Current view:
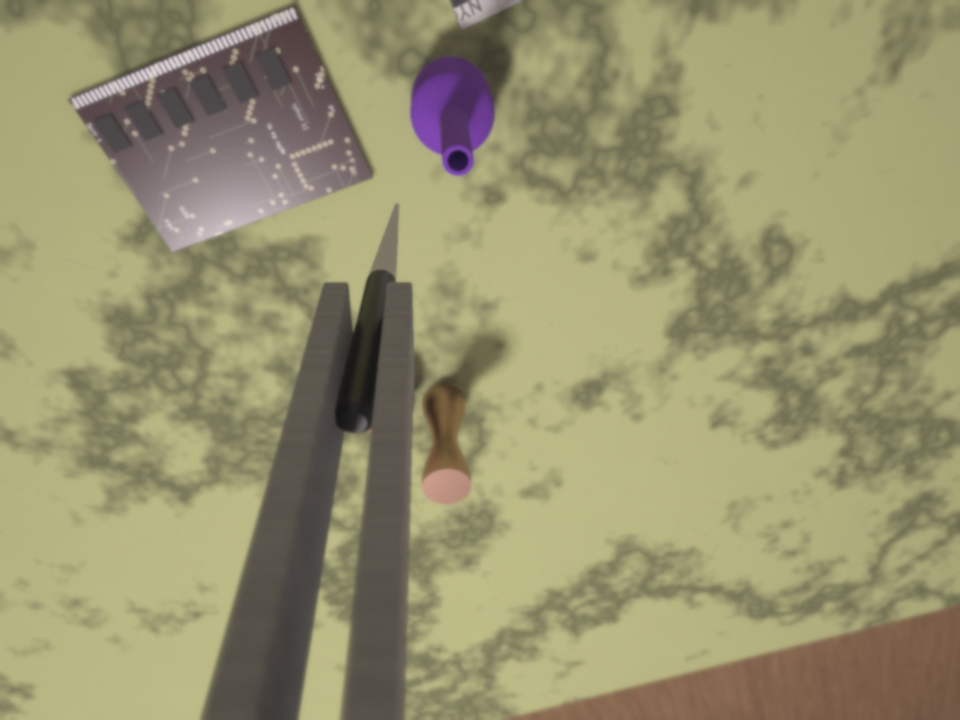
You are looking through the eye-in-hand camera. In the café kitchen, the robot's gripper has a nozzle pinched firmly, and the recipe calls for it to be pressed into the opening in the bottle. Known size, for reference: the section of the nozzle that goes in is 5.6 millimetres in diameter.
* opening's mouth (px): [458, 160]
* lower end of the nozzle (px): [397, 205]
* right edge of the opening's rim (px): [469, 160]
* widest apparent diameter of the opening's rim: 22 px
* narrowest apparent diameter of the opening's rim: 21 px
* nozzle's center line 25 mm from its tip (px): [388, 248]
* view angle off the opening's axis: 19 degrees
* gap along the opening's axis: 55.9 mm
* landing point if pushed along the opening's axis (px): [402, 132]
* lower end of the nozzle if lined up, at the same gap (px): [467, 237]
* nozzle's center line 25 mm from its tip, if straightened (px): [393, 252]
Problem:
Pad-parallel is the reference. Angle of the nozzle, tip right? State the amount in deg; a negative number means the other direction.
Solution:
2
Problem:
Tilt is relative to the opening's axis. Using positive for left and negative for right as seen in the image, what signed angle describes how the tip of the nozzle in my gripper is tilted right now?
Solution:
-2°
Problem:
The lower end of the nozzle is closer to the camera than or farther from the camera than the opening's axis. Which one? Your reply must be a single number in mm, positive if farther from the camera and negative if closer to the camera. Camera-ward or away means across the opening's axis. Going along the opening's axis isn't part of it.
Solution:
-8.7
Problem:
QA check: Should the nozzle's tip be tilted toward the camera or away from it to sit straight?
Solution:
The tip should be tilted 2° toward the camera.
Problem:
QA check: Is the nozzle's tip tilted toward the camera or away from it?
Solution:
The tip is tilted 2° away from the camera.
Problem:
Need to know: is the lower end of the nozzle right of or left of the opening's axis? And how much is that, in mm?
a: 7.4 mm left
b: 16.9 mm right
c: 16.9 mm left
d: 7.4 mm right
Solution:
c
